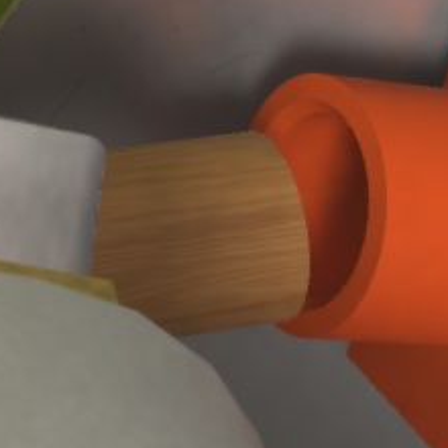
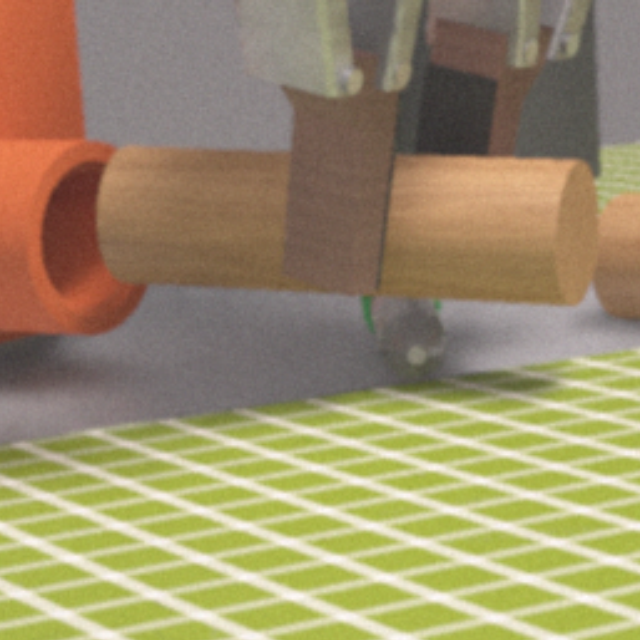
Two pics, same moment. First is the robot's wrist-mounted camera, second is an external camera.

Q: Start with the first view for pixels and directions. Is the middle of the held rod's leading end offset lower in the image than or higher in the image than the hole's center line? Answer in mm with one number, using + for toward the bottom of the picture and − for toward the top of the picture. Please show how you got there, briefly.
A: Tip at (266, 225), hole at (302, 203)
Gap along the axis ≈ 8.5 mm
Pushed straight in, it lands at (315, 229)
Its miss has a component of 24.6 px toward the bottom of the picture
Scale that way ≈ 6.65 px/mm
Offset = 24.6 / 6.65 = 3.7 mm
Answer: 3.7
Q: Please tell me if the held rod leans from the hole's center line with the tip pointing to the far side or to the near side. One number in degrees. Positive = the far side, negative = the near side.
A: -9
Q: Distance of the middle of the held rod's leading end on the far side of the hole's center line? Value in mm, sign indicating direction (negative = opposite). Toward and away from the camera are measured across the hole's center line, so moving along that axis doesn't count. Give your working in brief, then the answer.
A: The first view: tip at (266, 225), hole at (302, 203)
The second view: tip at (127, 214), hole at (93, 238)
Let g be the gap along the axis, d the offset away from the first view's camera, and s the offset downward in the first view
s ≈ 3.7 mm
In the first view it looks 5.0 mm out along the axis: 0.83 g + 0.56 d - 0.01 s = 5.0
In the second view it looks -5.2 mm across the axis (down is positive): 0.81 d - 0.58 s = -5.2
Solving: g = 8.6 mm, d = -3.8 mm
Answer: -3.8
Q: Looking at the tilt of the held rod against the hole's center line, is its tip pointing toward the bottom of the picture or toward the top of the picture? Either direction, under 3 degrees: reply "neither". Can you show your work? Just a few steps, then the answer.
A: Tip at (266, 225)
20 mm back along its center line: (136, 243)
If it were straight, that would be at (144, 215)
The difference has a component of 28.9 px toward the bottom of the picture
At about 7.0 px/mm, that's 28.9 / 7.0 = 4.1 mm
Its back end leans asin(4.1 / 20) = 12° that way, so its tip points toward the top of the picture
Answer: Up
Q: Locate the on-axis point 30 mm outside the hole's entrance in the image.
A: (124, 188)
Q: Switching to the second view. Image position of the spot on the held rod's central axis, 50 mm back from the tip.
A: (353, 224)
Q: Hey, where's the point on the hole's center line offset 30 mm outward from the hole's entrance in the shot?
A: (204, 242)
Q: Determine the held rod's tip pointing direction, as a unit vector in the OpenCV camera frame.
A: [-0.93, -0.09, 0.37]
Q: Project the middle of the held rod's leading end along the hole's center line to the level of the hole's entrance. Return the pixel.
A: (97, 213)
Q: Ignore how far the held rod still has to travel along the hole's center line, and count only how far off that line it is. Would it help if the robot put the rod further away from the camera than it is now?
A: No
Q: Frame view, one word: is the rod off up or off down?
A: up
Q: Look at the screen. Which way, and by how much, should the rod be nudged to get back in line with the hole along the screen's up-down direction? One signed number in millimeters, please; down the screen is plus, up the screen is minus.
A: +5.2 mm
